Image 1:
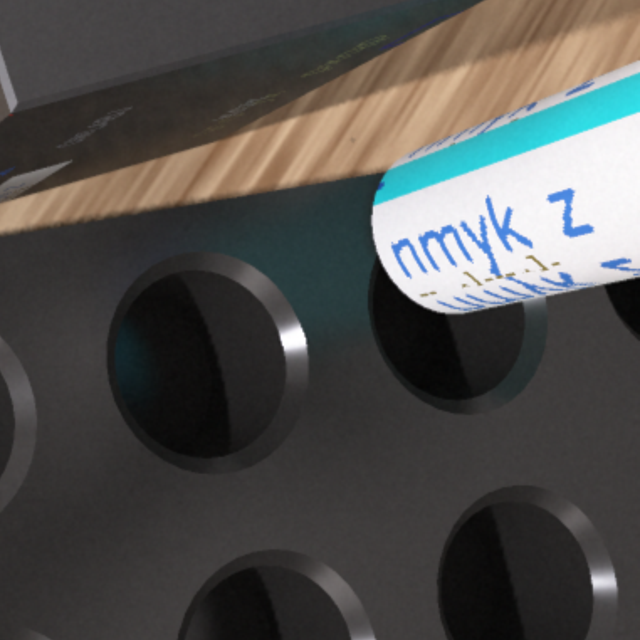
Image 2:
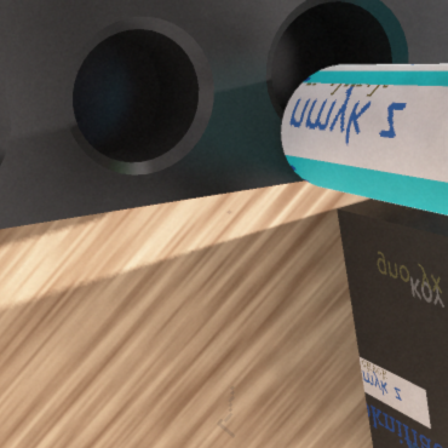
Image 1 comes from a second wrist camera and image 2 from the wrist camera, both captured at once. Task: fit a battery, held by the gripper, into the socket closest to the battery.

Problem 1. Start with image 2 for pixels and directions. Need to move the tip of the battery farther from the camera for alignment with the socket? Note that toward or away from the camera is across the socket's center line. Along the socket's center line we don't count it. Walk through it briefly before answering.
Image 2: tip at (338, 127), socket at (338, 68)
Image 1: tip at (444, 229), socket at (459, 309)
Let g be the gap along the axis, d the offset away from image 2's camera, and s the offset downward in image 2
s ≈ 9.9 mm
In image 2 it looks 0.8 mm out along the axis: 0.49 g + 0.87 d - 0.05 s = 0.8
In image 1 it looks 0.5 mm out along the axis: 0.62 g - 0.77 d + 0.15 s = 0.5
Solving: g = 0.2 mm, d = 1.4 mm
So: No
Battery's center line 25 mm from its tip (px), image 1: (593, 184)
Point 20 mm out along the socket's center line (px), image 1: (577, 284)
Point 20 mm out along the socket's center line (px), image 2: (408, 67)
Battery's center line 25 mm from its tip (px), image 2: (427, 136)
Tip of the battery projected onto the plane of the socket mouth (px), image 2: (337, 127)
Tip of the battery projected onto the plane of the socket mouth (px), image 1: (443, 229)
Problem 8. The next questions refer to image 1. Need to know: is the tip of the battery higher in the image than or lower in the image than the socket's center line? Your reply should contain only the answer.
Higher
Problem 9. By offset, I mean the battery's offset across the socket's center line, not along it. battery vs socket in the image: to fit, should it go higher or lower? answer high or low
low
